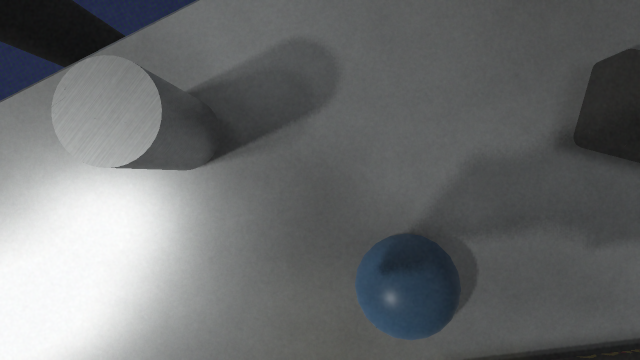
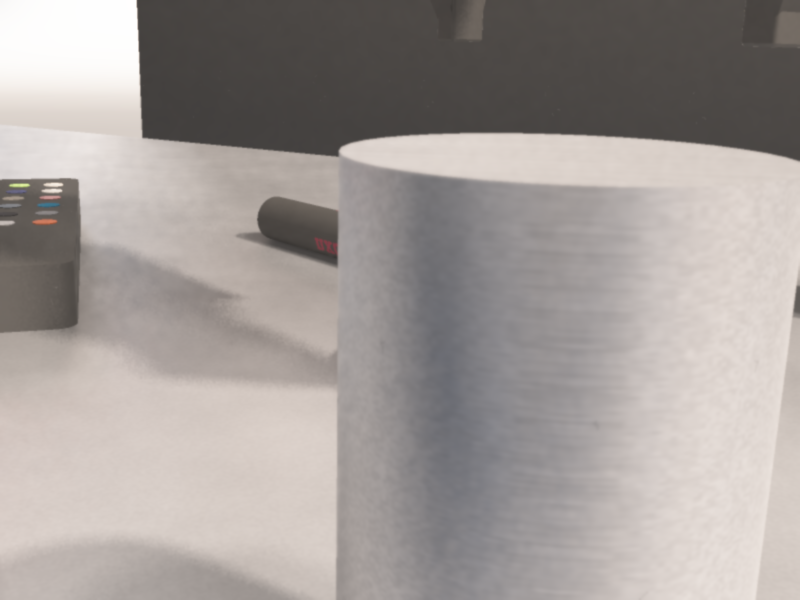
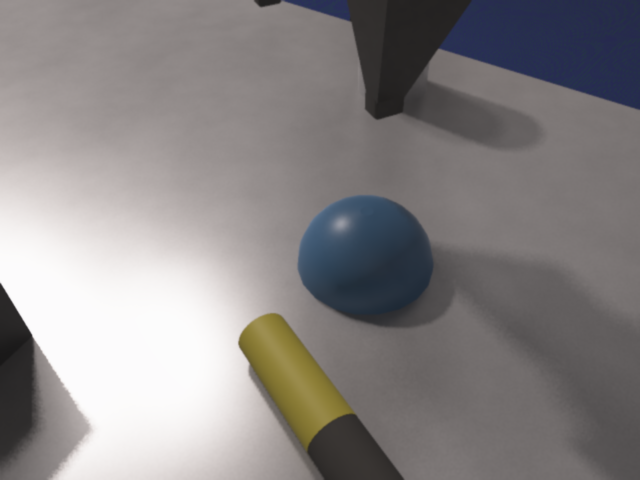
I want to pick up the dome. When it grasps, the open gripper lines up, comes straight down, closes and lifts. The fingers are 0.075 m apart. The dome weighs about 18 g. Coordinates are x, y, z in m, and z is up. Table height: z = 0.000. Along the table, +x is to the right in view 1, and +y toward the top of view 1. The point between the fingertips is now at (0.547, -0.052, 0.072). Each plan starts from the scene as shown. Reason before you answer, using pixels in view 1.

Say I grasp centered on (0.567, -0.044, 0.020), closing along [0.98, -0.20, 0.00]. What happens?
Open fingertips: (317, 273) and (490, 309)
Their height above the table: 0.020 m
Way in: clear.
The fingers overlap it by 0.005 m from their tips.
They meet a corner or a slope.
That's too steep for friction to hold.
Answer: It slips out of the fingers as they lift.

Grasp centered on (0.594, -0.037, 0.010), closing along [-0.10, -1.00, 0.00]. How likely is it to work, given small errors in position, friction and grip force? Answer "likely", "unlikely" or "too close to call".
Open fingertips: (450, 354) and (468, 189)
Their height above the table: 0.010 m
Way in: clear.
The fingers overlap it by 0.006 m from their tips.
They only catch its edge, so the first finger pushes it aside.
Answer: unlikely
